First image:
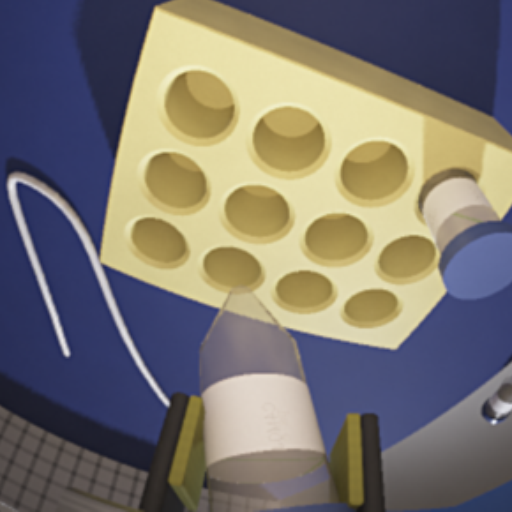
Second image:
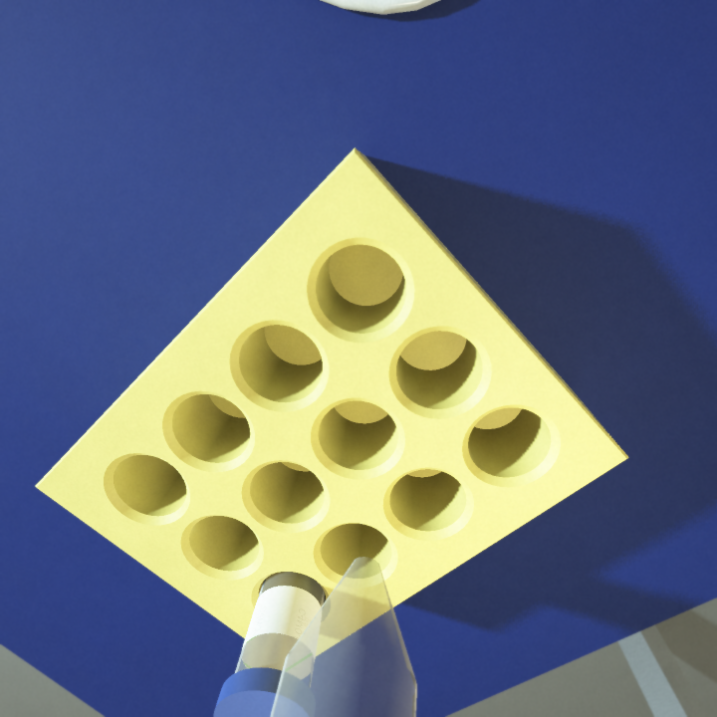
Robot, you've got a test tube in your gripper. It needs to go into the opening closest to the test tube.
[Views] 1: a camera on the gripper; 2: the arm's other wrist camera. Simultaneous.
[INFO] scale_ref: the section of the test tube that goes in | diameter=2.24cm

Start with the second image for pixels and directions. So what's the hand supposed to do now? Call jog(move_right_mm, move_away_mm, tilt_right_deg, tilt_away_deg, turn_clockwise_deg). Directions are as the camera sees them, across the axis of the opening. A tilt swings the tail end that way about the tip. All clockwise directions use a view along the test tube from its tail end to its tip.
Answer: jog(-4.8, -2.1, 4, -11, 0)
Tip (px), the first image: (240, 292)
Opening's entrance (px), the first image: (256, 215)
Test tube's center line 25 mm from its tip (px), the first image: (250, 370)
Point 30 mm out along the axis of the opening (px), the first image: (246, 274)
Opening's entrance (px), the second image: (357, 440)
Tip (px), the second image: (366, 565)
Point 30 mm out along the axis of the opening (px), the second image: (348, 512)
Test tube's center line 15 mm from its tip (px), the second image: (354, 643)
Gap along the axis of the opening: 42.4 mm
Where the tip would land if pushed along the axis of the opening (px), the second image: (373, 448)
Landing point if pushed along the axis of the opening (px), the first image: (256, 203)
